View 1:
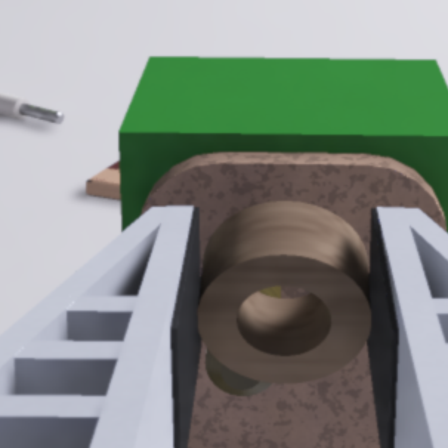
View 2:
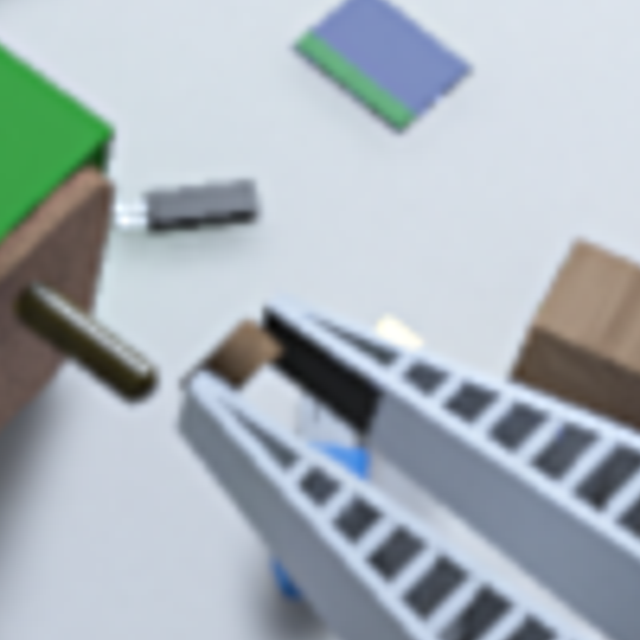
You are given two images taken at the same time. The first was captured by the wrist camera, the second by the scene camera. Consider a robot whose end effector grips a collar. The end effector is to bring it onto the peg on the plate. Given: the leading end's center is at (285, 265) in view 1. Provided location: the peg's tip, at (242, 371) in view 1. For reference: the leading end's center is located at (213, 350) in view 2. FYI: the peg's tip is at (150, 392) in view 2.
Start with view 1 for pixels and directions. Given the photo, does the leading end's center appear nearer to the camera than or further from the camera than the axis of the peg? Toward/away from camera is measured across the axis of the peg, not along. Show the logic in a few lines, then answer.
View 1: leading end at (285, 265), peg at (242, 371)
View 2: leading end at (213, 350), peg at (150, 392)
Let g be the gap along the axis, d the offset away from view 1's camera, and s the offset to the right in view 1
s ≈ 4.4 mm
In view 1 it looks -11.6 mm out along the axis: 0.48 g + 0.88 d - 0.03 s = -11.6
In view 2 it looks 4.6 mm out along the axis: 0.96 g + 0.22 d + 0.14 s = 4.6
Solving: g = 8.2 mm, d = -17.5 mm
Answer: nearer

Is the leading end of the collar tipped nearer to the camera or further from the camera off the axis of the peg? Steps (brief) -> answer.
Leading end at (285, 265)
10 mm back along its center line: (283, 328)
If it were straight, that would be at (285, 305)
The difference has a component of 24.9 px further from the camera
At about 8.97 px/mm, that's 24.9 / 8.97 = 2.8 mm
Its back end leans asin(2.8 / 10) = 16° that way, so its leading end points nearer to the camera
Answer: nearer

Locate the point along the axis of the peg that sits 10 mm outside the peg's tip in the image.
(238, 415)

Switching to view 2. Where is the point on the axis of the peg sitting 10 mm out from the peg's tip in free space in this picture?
(190, 423)

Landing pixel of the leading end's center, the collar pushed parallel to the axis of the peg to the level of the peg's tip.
(179, 324)

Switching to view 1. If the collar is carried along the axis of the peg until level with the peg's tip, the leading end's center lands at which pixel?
(285, 235)

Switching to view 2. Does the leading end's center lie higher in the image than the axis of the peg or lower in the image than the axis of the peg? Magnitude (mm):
higher, 13.2 mm

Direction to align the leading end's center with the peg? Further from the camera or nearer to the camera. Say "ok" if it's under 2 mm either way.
further

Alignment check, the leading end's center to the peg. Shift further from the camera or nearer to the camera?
further
